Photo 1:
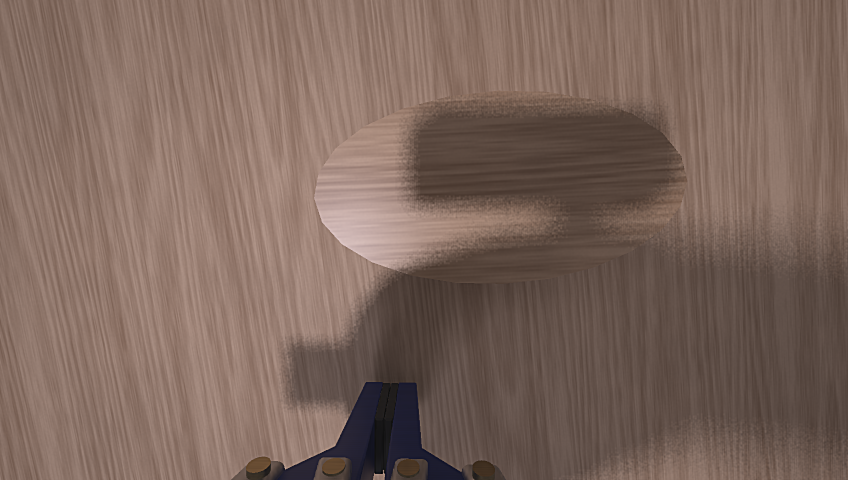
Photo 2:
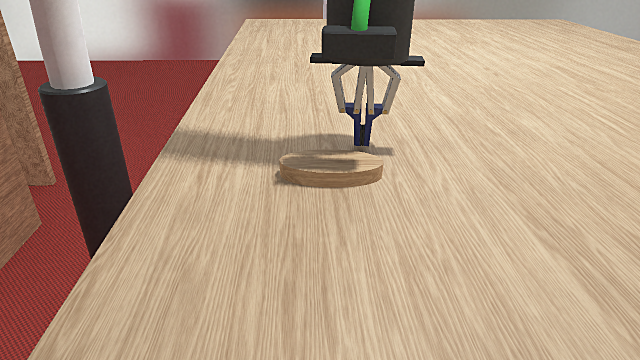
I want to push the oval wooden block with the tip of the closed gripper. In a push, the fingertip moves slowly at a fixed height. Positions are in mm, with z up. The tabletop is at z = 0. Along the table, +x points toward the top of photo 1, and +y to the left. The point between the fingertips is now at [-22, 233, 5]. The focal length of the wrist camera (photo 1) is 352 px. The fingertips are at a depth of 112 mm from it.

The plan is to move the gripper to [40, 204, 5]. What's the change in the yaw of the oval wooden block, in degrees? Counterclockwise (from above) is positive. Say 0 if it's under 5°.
0

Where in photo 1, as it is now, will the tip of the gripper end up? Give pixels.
[483, 211]

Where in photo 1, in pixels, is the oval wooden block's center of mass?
[494, 191]

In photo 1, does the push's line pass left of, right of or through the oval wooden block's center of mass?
Through it
